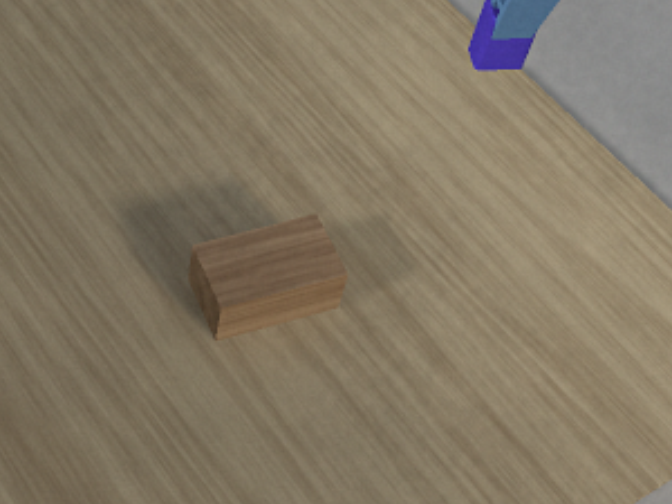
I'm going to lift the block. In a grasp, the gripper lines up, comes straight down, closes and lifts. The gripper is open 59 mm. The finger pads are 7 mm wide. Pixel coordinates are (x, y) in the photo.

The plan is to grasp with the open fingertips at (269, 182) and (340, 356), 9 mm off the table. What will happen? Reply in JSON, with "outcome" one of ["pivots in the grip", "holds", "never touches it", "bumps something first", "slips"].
{"outcome": "holds"}
